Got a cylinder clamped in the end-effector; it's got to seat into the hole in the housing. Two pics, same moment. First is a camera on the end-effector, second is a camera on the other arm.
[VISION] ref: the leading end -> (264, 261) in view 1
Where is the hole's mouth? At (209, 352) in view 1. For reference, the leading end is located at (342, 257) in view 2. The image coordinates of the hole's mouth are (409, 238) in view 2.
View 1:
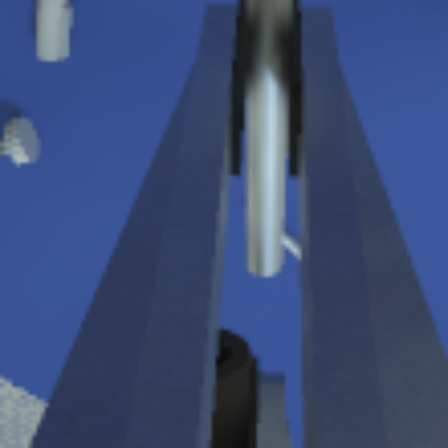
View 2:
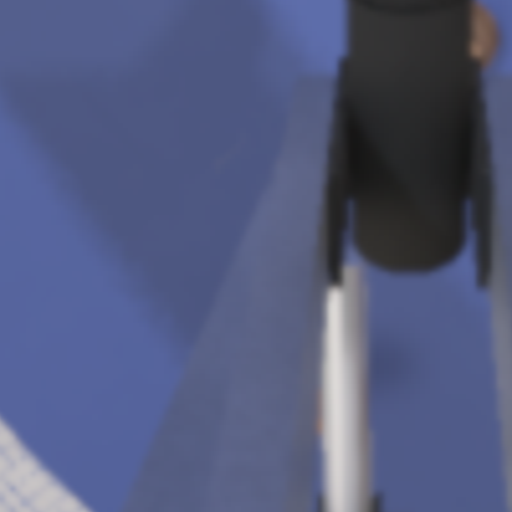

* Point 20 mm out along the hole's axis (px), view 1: (210, 238)
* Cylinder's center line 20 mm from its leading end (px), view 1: (265, 171)
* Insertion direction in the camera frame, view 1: [-0.03, 0.92, 0.39]
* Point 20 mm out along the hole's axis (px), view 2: (409, 371)
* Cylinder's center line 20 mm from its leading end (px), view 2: (346, 409)
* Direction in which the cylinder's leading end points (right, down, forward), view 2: [-0.01, -0.95, -0.30]
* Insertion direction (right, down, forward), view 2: [0.00, -0.83, -0.55]
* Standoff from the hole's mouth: 10 mm
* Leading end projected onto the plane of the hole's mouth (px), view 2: (340, 187)
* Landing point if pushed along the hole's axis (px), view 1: (262, 317)
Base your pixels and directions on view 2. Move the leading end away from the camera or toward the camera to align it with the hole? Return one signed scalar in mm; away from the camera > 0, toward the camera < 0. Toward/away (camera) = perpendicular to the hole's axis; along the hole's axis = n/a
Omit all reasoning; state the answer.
-9
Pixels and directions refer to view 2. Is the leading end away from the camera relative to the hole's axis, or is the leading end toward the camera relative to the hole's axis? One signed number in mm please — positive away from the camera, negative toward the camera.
9
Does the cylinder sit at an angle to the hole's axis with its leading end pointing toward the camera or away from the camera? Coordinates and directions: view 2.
Away
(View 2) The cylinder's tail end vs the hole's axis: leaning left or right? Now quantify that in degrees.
0°
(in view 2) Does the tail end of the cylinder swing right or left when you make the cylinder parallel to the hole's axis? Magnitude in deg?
0°
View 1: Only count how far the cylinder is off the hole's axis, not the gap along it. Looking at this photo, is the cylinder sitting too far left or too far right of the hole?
It's sitting too far right.
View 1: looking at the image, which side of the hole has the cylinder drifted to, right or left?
right
